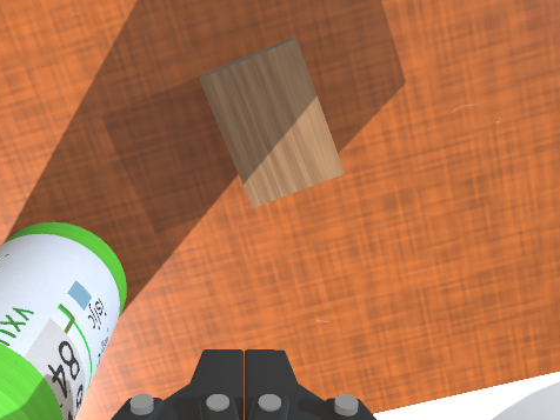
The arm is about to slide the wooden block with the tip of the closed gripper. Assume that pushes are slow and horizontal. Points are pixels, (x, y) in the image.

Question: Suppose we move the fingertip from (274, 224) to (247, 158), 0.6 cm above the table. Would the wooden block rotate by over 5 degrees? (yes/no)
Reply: yes
